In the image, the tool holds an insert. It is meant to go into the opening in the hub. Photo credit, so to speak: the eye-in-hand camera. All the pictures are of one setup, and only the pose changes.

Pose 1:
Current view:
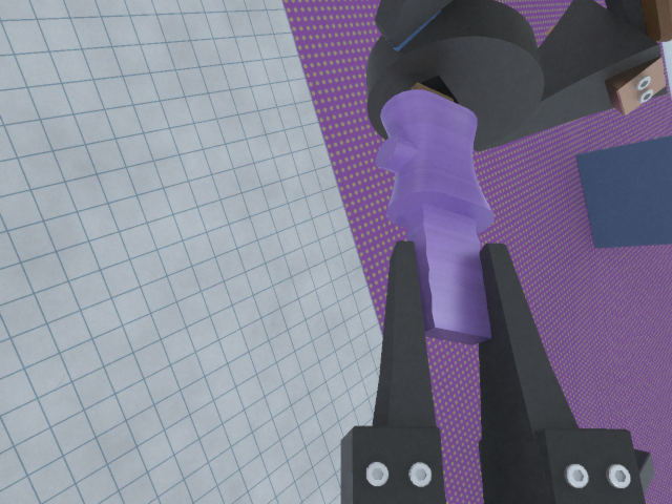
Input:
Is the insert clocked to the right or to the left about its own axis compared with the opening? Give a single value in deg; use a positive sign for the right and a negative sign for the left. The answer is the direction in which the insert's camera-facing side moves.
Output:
-25

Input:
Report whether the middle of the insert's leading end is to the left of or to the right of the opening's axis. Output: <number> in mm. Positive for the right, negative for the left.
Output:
-3.0

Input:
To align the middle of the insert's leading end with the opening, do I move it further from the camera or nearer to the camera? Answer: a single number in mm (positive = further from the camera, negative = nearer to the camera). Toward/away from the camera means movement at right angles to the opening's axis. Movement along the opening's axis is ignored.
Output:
4.5
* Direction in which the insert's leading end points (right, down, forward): [0.00, -0.89, 0.45]

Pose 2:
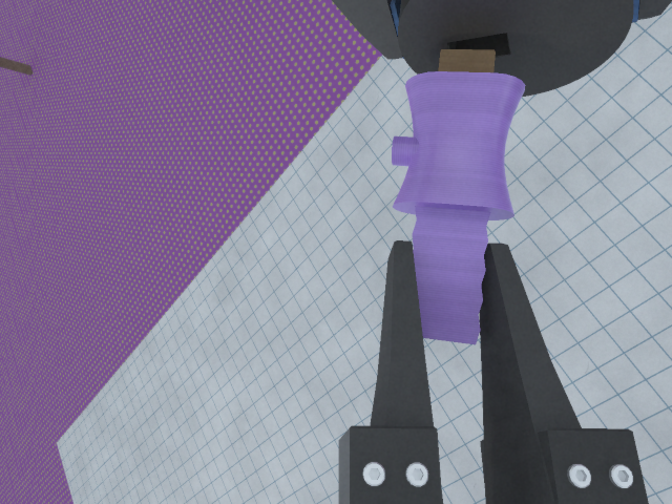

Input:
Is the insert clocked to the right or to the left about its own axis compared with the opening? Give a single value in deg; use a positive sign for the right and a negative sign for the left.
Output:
15

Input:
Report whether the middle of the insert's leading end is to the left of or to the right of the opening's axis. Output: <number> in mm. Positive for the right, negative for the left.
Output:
-3.2

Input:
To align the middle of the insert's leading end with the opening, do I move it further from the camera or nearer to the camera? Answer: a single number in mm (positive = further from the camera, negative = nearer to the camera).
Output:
-1.3
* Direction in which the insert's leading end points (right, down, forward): [0.12, -0.99, 0.09]

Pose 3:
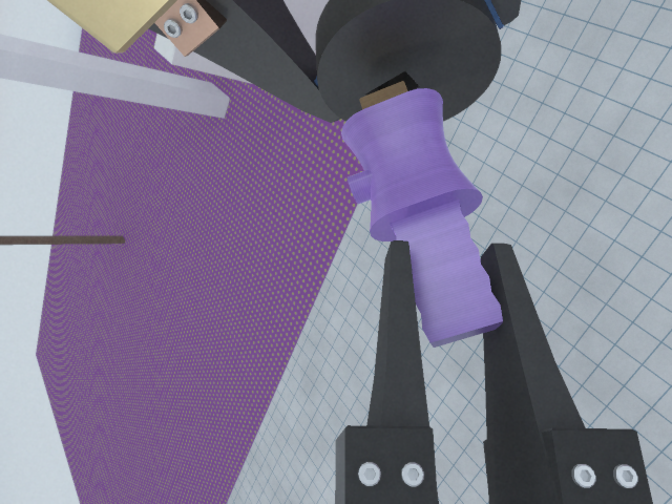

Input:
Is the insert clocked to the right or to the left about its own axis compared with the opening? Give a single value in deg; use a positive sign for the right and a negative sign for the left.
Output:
21

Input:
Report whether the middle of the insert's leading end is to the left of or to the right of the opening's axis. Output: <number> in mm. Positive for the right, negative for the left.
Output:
-3.0

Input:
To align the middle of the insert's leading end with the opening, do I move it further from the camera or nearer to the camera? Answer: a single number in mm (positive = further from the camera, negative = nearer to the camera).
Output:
6.1
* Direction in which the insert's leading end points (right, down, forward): [-0.22, -0.88, 0.42]

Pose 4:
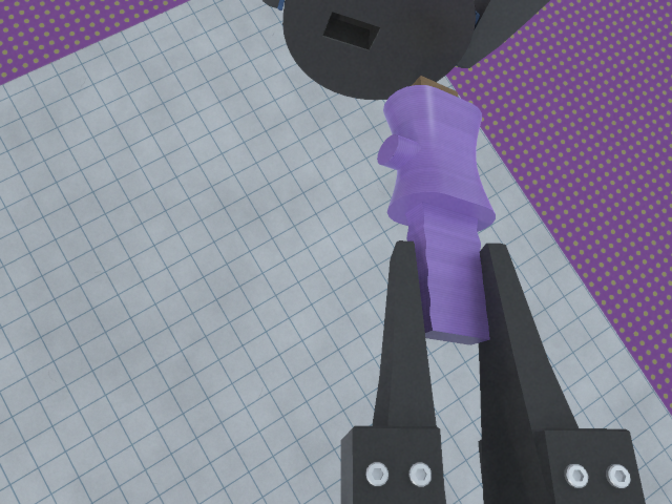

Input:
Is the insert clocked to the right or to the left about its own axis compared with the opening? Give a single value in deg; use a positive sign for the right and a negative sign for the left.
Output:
10

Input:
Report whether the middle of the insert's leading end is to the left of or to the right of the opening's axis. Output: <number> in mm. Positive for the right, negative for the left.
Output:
24.7

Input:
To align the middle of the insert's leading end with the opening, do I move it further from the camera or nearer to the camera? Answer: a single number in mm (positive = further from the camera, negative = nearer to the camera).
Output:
-13.8
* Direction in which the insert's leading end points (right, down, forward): [0.01, -0.91, 0.40]

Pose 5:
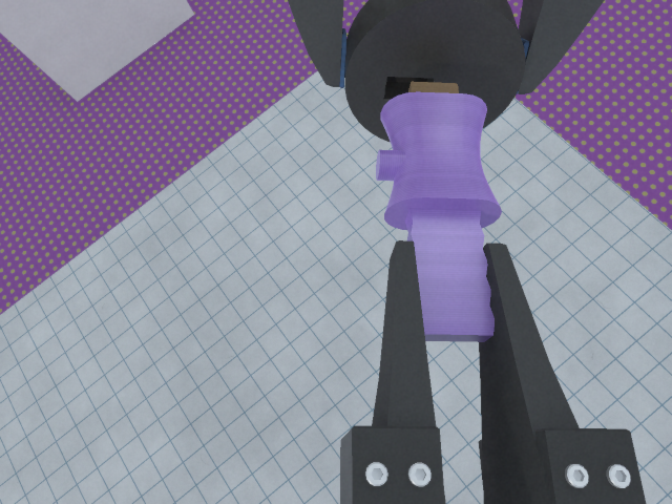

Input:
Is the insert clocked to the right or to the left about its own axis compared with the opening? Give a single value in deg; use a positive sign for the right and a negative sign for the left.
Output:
0

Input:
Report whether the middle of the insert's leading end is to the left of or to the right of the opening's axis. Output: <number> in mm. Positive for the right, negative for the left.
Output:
7.0

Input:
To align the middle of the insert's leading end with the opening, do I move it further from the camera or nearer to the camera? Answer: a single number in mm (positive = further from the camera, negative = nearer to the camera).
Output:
4.0
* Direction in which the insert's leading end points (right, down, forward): [0.01, -0.91, 0.40]

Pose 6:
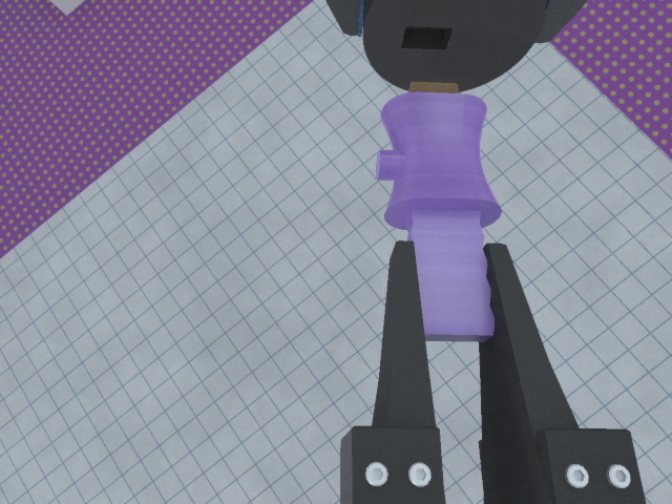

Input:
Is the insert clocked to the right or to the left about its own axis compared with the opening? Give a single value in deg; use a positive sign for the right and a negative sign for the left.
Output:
0

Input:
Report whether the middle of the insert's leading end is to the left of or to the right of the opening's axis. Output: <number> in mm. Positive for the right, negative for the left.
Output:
0.0

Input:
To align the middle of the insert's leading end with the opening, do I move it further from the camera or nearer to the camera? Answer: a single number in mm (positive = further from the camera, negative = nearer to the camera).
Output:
0.0
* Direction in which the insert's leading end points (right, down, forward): [0.01, -0.91, 0.40]

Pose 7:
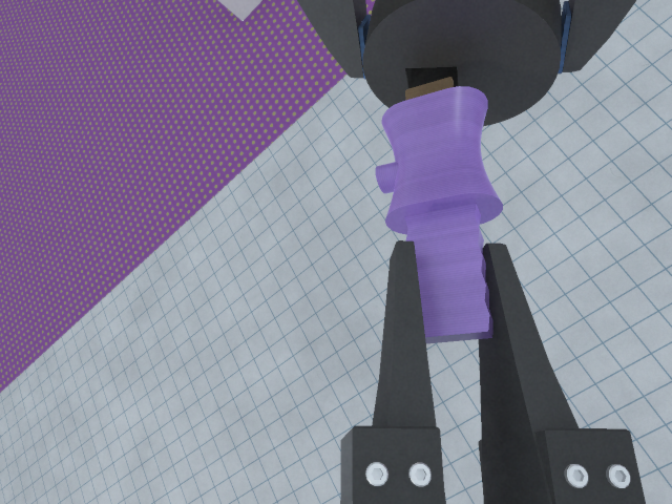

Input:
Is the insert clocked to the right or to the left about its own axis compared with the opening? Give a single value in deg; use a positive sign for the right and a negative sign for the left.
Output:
-11

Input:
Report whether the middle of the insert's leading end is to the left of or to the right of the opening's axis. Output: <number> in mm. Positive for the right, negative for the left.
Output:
0.3

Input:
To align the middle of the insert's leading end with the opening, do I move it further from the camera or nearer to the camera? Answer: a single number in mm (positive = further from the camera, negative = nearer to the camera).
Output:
-1.6
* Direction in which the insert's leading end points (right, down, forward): [0.01, -0.91, 0.40]

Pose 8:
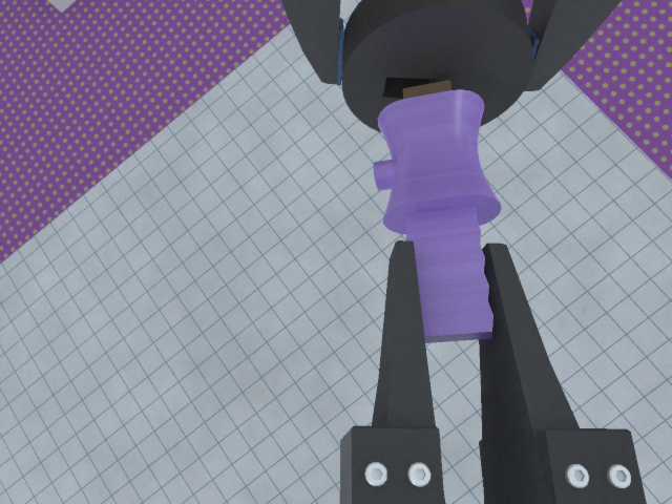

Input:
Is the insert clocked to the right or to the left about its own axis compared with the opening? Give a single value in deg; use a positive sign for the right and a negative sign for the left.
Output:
-17

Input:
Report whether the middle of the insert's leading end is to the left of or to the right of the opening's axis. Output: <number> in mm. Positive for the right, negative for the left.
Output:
5.6

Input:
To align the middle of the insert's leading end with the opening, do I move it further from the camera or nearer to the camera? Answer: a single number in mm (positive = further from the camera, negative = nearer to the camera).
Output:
-1.7
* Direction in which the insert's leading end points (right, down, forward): [-0.01, -0.91, 0.42]
